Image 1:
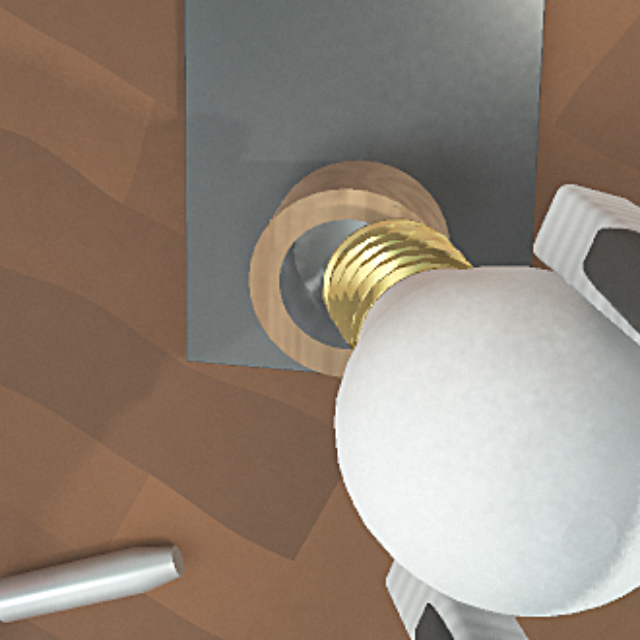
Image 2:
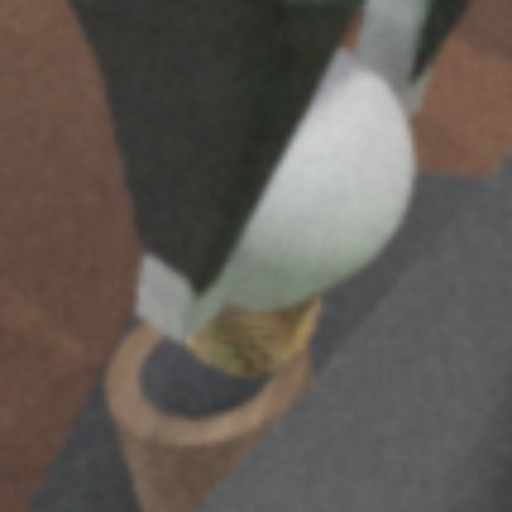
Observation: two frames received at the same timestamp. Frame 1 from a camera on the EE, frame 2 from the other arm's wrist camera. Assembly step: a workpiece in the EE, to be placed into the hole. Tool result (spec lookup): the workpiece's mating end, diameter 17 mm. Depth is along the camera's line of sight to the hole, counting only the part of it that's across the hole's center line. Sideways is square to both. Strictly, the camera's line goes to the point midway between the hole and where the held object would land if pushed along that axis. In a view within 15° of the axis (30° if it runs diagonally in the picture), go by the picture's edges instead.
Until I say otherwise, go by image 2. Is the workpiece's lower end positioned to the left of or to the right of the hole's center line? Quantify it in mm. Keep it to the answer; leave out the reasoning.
right, 6.1 mm
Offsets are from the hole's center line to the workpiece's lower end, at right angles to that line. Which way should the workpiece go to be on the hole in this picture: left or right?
left
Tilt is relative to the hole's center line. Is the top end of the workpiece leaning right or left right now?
Right
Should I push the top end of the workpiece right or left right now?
Left
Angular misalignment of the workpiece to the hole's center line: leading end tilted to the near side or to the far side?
far side
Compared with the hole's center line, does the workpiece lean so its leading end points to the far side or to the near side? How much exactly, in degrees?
far side, 17°
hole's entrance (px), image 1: (347, 285)
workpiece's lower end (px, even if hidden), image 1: (388, 279)
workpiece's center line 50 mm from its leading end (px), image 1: (580, 526)
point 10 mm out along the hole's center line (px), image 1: (341, 307)
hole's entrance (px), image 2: (207, 368)
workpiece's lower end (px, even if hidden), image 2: (246, 321)
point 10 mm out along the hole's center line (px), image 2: (193, 315)
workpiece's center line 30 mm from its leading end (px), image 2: (272, 193)
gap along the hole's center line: 6.7 mm
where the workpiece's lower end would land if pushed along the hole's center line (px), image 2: (255, 356)
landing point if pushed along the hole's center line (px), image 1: (390, 265)
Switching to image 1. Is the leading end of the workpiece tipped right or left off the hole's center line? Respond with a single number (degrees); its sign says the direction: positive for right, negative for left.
-20
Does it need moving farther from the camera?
Yes.
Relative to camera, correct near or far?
Far
